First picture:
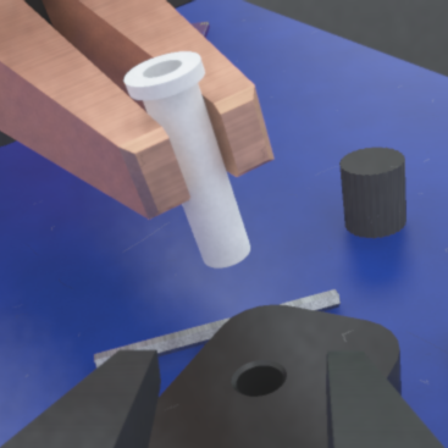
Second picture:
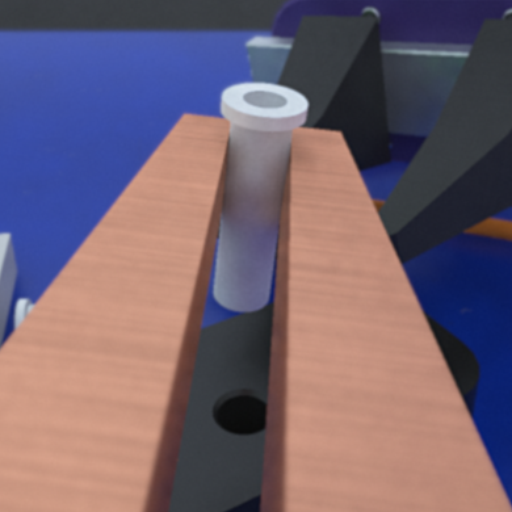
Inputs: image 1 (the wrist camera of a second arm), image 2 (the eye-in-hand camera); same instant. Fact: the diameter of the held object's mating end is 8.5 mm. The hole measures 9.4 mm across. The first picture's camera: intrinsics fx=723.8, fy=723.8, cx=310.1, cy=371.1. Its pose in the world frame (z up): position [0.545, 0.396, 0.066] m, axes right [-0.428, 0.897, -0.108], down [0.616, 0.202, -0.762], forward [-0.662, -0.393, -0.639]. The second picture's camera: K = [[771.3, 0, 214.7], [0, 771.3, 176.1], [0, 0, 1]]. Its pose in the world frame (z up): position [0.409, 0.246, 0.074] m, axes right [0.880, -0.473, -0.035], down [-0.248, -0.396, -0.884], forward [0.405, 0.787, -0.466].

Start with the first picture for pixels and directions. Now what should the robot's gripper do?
Tilt the held object's tail end 6 deg to the right and 2 deg further from the camera, pivoting on its tip. Move the held object 1.2 mm to the right and 2.5 mm nearer to the camera. Then slide it straight in.
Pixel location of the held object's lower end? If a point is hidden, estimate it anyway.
(226, 253)
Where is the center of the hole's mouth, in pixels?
(259, 377)
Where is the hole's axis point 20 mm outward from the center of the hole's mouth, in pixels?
(241, 292)
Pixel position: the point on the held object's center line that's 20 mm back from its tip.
(189, 147)
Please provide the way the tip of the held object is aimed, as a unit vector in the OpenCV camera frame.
[0.21, 0.71, 0.67]
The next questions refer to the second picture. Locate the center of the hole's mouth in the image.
(243, 411)
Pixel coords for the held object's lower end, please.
(241, 294)
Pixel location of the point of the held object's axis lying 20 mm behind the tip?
(255, 180)
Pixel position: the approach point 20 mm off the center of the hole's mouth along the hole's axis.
(241, 318)
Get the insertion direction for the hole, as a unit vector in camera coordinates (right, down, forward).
[0.04, 0.88, 0.47]
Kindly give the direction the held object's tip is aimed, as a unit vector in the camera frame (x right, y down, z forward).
[-0.08, 0.88, 0.48]
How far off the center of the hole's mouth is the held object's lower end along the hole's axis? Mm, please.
26.8 mm
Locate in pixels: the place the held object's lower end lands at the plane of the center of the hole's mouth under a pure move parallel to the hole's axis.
(244, 423)
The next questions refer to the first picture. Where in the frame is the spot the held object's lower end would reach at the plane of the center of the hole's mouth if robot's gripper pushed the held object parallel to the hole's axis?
(251, 371)
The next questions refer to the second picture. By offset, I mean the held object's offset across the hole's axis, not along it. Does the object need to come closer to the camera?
No.
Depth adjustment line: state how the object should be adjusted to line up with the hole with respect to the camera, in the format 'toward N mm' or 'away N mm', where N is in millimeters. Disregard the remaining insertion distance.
away 2.8 mm
